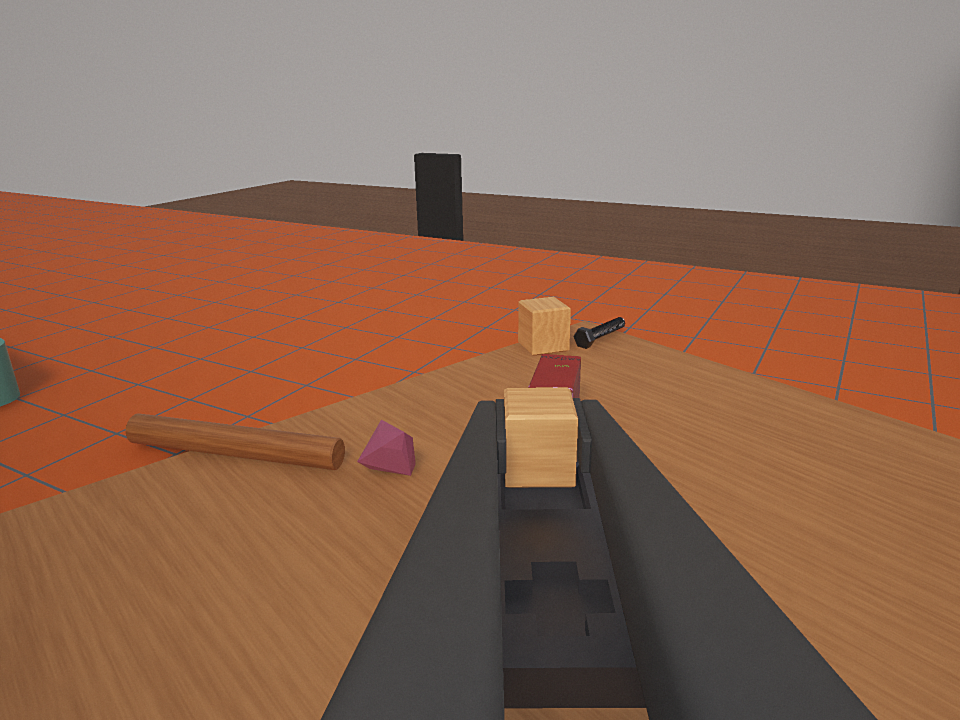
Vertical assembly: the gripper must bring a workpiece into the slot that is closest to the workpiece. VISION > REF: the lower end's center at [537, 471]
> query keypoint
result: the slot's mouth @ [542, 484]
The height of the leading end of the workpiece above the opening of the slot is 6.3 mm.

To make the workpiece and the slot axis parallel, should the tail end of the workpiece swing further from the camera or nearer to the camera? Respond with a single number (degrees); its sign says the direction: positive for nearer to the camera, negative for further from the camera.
0
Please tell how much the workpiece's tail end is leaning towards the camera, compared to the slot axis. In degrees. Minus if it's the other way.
0
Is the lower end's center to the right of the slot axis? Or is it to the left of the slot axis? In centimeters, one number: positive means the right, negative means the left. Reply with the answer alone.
-0.15
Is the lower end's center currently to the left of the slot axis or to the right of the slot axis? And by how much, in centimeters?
left, 0.15 cm
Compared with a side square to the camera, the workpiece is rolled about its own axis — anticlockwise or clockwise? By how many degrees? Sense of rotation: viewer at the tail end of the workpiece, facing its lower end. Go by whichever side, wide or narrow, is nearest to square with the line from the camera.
anticlockwise, 4 degrees
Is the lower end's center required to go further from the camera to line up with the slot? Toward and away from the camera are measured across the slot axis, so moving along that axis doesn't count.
yes
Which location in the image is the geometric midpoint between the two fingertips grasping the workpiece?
[537, 413]
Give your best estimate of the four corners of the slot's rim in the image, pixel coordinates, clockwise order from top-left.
[503, 465], [576, 464], [586, 506], [505, 507]
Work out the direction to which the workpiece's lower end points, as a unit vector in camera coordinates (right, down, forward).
[0.02, 0.93, 0.38]
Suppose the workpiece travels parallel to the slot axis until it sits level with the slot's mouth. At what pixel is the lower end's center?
[537, 489]
